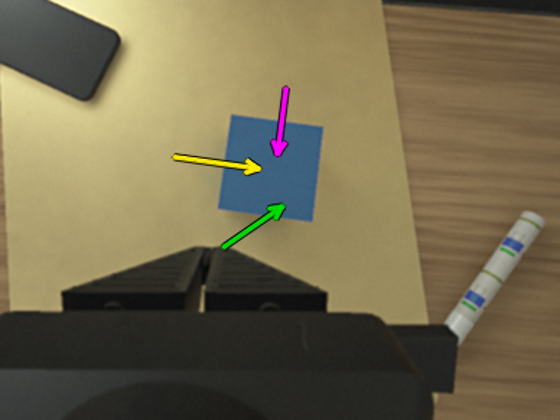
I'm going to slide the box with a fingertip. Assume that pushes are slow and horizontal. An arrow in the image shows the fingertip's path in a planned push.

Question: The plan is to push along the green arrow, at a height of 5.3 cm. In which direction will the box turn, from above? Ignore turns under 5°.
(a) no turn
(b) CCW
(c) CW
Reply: b

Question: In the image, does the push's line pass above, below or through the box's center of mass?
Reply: Below it

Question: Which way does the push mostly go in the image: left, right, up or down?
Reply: right

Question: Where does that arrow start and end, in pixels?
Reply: From [224, 246] to [282, 206]
